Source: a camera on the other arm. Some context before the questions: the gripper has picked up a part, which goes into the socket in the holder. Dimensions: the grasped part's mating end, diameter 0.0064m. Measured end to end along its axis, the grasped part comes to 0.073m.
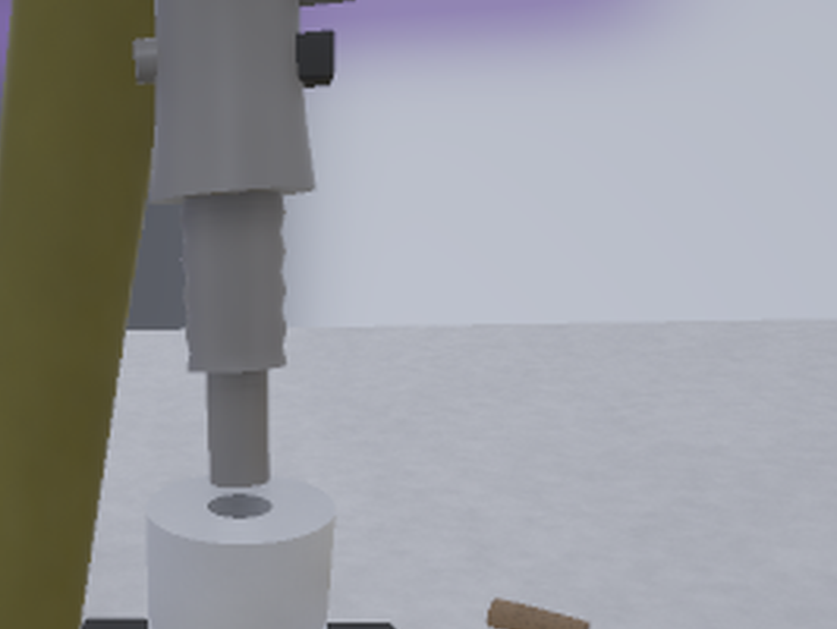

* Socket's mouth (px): (239, 506)
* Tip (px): (239, 482)
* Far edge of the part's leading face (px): (240, 477)
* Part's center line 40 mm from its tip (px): (227, 55)
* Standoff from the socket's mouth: 2.7 mm
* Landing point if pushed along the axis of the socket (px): (239, 506)

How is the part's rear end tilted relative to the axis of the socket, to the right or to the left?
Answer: Left

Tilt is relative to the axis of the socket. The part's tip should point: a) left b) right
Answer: a

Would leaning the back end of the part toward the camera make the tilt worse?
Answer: No
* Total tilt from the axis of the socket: 11 degrees
